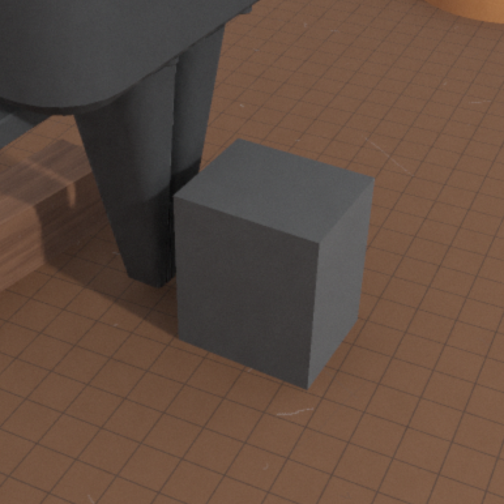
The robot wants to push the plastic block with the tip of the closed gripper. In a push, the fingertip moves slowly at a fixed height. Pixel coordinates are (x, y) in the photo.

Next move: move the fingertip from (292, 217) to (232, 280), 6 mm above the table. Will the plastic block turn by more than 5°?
Yes.
